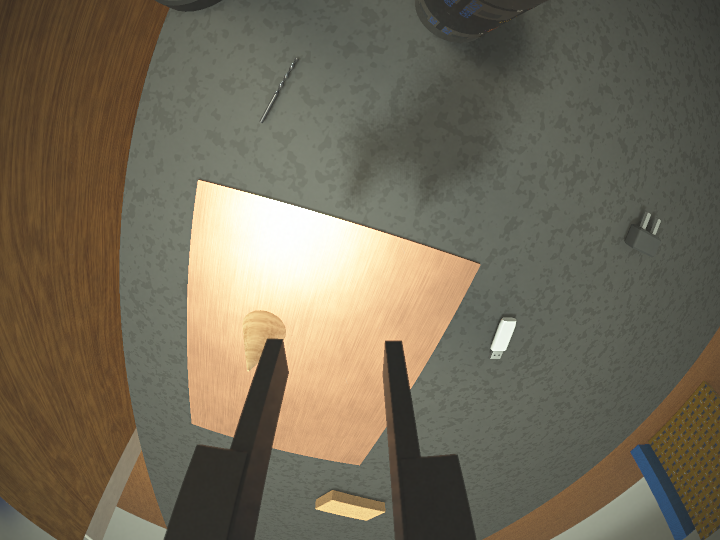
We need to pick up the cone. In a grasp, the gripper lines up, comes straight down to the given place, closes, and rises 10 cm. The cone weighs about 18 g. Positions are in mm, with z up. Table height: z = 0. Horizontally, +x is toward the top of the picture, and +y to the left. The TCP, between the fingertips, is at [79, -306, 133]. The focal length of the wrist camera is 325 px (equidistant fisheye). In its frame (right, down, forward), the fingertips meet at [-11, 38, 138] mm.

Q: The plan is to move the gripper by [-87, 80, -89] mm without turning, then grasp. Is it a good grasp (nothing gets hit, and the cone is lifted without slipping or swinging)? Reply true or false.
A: true
